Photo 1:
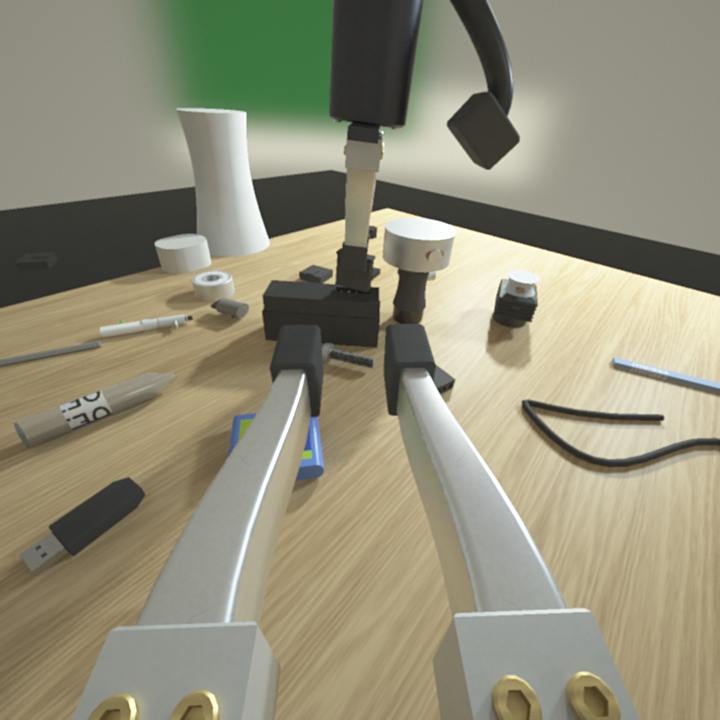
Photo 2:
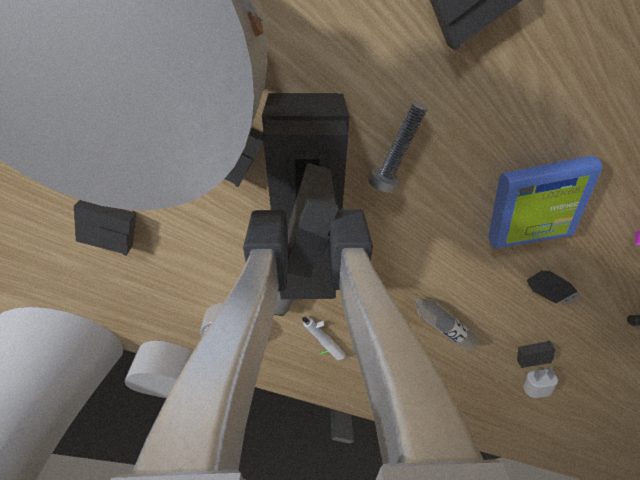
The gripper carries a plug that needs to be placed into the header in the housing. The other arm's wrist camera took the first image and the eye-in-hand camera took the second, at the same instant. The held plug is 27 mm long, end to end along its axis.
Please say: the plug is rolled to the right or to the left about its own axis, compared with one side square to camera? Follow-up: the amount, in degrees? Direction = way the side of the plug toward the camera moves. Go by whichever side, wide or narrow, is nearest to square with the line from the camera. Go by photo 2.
right, 16.9°
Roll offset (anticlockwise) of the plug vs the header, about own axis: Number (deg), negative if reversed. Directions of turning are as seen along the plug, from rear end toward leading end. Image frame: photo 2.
-16.7
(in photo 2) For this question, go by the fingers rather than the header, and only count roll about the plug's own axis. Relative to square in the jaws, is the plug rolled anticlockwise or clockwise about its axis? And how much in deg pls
clockwise, 16.7°
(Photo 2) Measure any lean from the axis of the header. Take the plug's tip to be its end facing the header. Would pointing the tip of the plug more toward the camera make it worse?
No
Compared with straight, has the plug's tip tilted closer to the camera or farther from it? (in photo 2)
Farther from the camera.
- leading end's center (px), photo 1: (352, 286)
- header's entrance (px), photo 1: (352, 290)
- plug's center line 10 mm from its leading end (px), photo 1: (354, 274)
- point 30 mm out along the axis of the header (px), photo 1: (354, 253)
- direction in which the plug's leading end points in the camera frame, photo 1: [-0.11, 0.79, 0.60]
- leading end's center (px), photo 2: (308, 198)
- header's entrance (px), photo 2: (307, 192)
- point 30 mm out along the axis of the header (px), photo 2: (307, 245)
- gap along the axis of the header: 3.5 mm
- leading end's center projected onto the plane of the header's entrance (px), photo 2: (308, 192)
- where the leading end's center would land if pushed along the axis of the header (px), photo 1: (352, 290)
